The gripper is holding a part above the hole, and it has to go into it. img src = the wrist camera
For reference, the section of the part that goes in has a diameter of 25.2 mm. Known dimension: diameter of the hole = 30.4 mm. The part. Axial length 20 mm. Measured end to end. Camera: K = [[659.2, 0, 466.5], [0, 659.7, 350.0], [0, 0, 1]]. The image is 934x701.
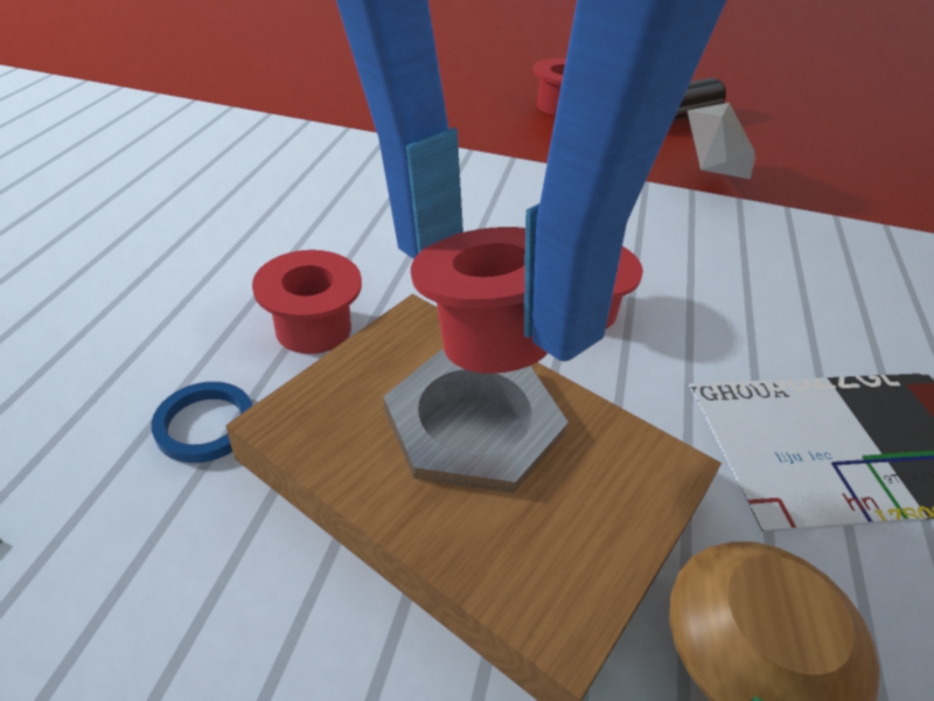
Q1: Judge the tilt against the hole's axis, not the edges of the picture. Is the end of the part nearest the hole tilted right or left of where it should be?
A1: right

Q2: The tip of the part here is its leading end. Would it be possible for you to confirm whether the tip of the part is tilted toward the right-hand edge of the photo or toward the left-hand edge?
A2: It is tilted toward the right-hand edge.

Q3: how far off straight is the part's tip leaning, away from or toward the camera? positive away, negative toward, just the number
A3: -9°

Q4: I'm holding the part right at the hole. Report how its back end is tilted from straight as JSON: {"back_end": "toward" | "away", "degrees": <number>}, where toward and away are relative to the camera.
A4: {"back_end": "away", "degrees": 9}

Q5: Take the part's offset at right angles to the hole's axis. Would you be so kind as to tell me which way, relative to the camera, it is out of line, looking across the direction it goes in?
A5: Toward the camera

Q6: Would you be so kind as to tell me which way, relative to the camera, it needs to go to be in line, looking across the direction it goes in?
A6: Away from the camera

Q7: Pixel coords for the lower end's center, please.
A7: (498, 341)

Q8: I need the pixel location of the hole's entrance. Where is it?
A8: (475, 409)

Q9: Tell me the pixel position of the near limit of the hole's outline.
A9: (469, 454)

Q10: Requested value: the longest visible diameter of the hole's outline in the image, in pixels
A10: 114

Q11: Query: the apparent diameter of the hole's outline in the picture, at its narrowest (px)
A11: 85

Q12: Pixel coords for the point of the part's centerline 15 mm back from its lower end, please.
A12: (492, 282)

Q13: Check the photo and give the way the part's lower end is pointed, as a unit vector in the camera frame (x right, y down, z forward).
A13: [0.11, 0.83, 0.54]

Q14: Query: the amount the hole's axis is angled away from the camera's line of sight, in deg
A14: 42

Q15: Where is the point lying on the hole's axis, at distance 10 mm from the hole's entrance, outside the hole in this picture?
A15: (478, 383)

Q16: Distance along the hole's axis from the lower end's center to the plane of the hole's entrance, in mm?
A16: 31.1 mm

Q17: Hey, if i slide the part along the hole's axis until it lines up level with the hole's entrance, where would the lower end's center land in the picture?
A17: (487, 429)

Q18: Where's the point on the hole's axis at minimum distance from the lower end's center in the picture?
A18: (484, 320)
